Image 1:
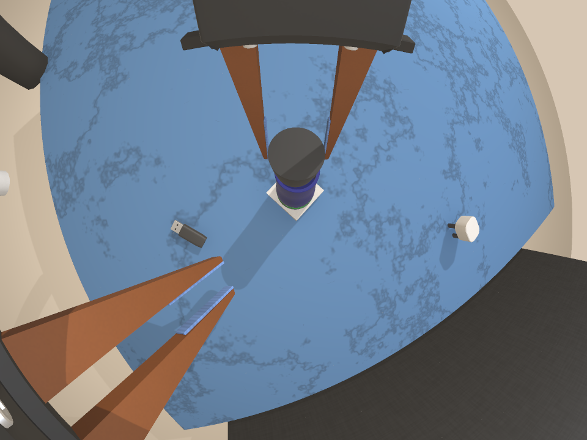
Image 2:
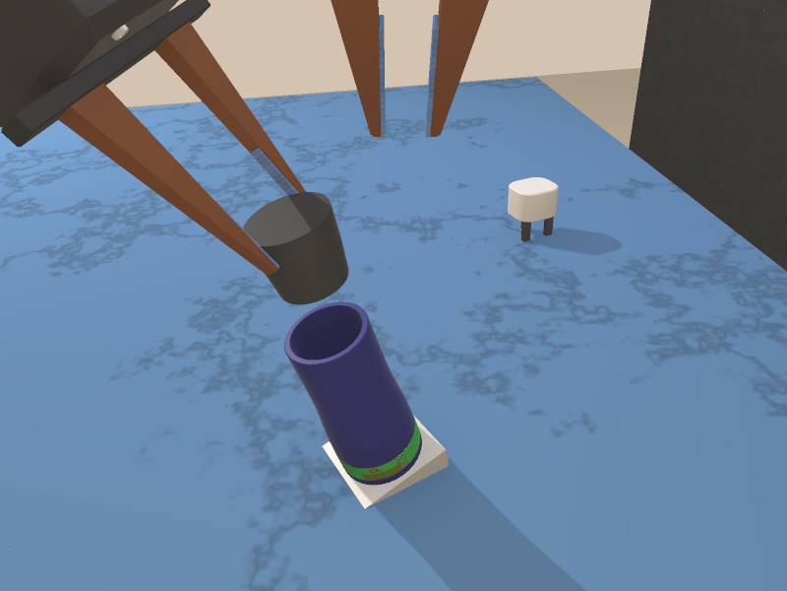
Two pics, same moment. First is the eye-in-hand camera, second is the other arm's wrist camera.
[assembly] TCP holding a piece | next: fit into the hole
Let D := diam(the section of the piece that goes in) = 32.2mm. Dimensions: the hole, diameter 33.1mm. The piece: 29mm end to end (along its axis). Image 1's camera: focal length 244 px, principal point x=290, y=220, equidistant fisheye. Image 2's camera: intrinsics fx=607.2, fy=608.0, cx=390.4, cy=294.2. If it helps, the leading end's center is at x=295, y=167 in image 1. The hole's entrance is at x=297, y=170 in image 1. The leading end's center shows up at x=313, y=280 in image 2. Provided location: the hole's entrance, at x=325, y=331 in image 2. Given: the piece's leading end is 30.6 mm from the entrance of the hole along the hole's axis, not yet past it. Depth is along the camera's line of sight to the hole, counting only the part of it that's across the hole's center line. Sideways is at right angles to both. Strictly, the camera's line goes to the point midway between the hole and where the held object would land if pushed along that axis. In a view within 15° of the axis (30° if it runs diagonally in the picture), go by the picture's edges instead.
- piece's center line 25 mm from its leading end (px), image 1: x=296, y=155
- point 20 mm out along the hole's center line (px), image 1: x=297, y=162
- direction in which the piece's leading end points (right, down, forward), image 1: [-0.01, 0.08, 1.00]
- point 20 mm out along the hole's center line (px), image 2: x=309, y=296
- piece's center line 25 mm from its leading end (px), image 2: x=290, y=227
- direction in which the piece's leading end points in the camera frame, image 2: [0.26, 0.75, 0.61]
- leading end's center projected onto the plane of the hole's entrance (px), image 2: x=339, y=335
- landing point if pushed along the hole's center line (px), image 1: x=294, y=178

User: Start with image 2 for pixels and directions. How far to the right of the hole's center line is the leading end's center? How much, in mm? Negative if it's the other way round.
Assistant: 4.5

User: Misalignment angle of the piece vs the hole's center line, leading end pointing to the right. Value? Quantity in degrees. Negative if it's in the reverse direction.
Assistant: -1

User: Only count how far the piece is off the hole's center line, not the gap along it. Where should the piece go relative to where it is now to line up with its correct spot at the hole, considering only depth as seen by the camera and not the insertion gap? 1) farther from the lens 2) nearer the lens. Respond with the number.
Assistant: 1

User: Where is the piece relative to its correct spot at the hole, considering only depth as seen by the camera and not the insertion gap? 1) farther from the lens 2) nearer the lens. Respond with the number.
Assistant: 2

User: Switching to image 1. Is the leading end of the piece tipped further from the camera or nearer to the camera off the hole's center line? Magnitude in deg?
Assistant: 0 degrees
